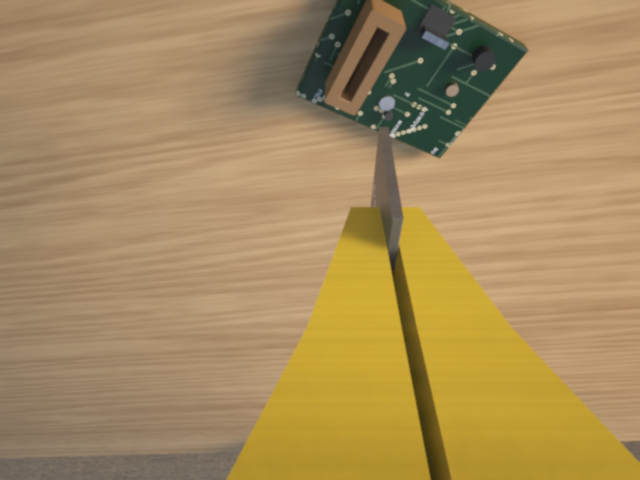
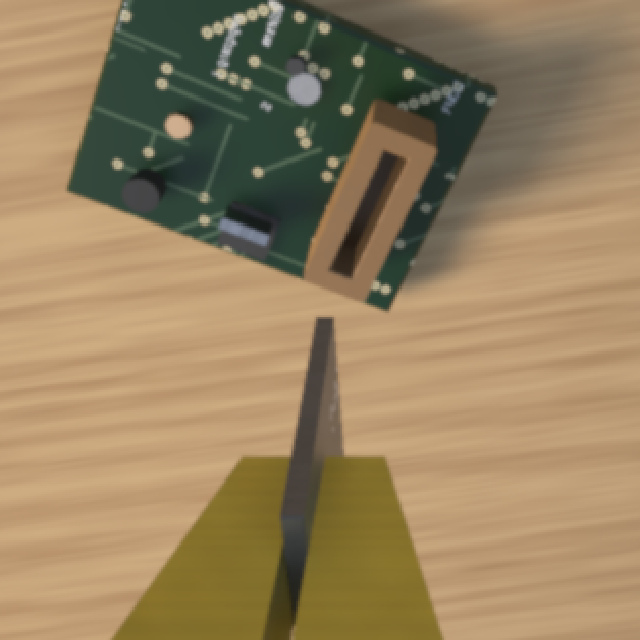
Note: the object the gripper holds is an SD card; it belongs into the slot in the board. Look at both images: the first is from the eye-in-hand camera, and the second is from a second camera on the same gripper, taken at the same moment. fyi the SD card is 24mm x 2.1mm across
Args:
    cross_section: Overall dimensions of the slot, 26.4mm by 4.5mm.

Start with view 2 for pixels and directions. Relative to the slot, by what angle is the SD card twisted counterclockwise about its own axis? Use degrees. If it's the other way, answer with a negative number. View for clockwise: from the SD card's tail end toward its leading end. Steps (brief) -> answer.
Across its leading end, its midline runs from [323, 395] to [340, 395]
Matched to the slot, that would run from [323, 393] to [339, 398]
So it's rolled about 25° counterclockwise
Final answer: 25

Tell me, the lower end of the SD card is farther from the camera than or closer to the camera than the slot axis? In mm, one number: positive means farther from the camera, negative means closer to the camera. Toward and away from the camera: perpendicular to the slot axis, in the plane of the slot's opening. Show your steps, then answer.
View 2: leading end at [331, 395], slot at [367, 216]
View 1: leading end at [378, 169], slot at [362, 67]
Let g be the gap along the axis, d the offset away from view 2's camera, and s the offset to the right in view 2
s ≈ -1.8 mm
In view 2 it looks 22.9 mm out along the axis: 0.42 g + 0.91 d + 0.01 s = 22.9
In view 1 it looks 24.1 mm out along the axis: 0.42 g - 0.86 d - 0.29 s = 24.1
Solving: g = 55.4 mm, d = -0.4 mm
Final answer: -0.4

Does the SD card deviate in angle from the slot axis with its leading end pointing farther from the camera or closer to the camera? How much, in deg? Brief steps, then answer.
If it were straight, the SD card would be seen about 37° from end-on
It's seen about 39° from end-on
Its tail end leans 39 - 37 = 2° farther from the camera, so its leading end points closer to the camera
Final answer: 2° closer
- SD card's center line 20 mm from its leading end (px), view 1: [385, 223]
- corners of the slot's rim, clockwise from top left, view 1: [377, 27], [389, 33], [350, 102], [339, 97]
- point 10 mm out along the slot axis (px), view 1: [364, 81]
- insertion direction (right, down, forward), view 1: [0.03, -0.73, 0.69]
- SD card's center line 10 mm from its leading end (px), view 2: [324, 450]
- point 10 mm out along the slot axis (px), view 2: [364, 241]
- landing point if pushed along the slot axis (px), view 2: [358, 213]
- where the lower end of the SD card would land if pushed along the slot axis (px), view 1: [367, 69]
